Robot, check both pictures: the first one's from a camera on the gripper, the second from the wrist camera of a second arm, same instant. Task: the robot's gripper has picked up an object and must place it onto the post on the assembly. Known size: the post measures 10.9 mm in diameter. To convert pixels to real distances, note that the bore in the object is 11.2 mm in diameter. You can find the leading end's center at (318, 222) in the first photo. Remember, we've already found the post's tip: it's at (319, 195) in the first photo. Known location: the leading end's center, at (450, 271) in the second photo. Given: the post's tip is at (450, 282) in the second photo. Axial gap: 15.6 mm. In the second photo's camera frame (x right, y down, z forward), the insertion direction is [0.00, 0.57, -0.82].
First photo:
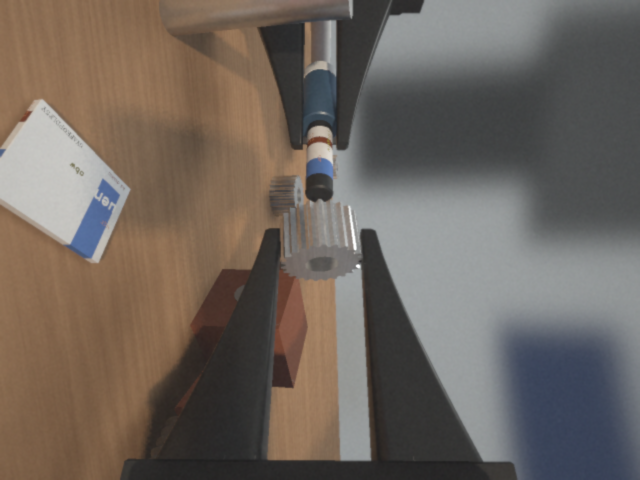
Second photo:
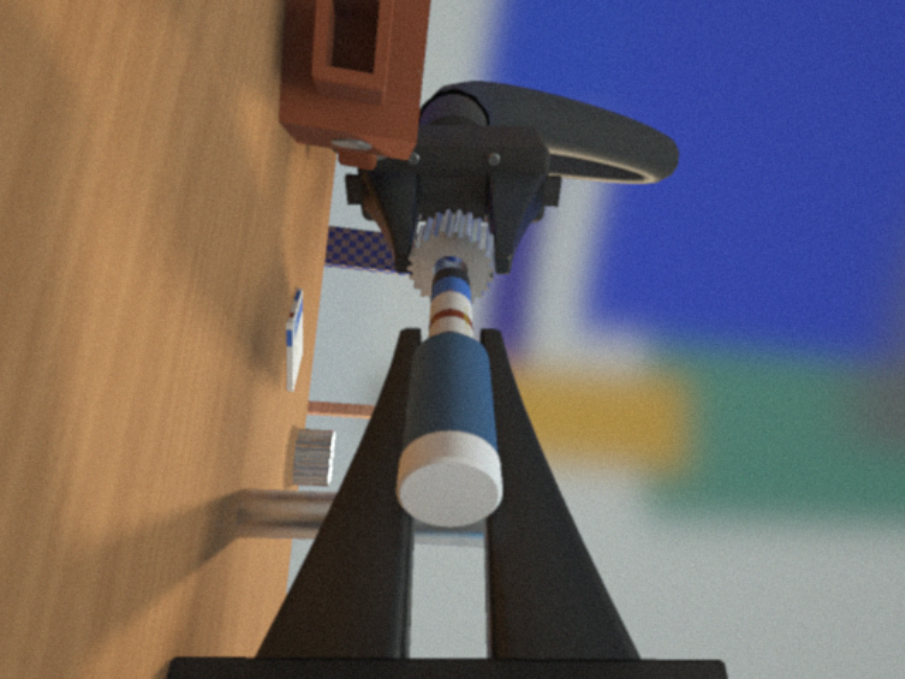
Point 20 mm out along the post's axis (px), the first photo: (318, 239)
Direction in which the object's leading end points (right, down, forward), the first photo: [-0.08, -0.87, 0.49]
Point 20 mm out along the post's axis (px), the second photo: (451, 252)
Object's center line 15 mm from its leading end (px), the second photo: (454, 249)
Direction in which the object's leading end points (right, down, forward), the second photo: [-0.08, 0.60, -0.80]
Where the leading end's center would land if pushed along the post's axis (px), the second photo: (450, 296)
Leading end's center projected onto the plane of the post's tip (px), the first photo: (318, 187)

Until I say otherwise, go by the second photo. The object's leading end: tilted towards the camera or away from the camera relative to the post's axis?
Away

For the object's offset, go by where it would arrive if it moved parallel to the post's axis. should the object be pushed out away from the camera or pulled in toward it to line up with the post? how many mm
pulled in toward the camera, 4.5 mm

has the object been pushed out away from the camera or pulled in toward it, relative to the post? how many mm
pushed out away from the camera, 4.5 mm

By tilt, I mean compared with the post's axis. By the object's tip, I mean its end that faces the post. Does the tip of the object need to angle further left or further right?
Further right

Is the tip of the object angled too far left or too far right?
Too far left

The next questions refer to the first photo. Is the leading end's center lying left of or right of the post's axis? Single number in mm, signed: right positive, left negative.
-0.2
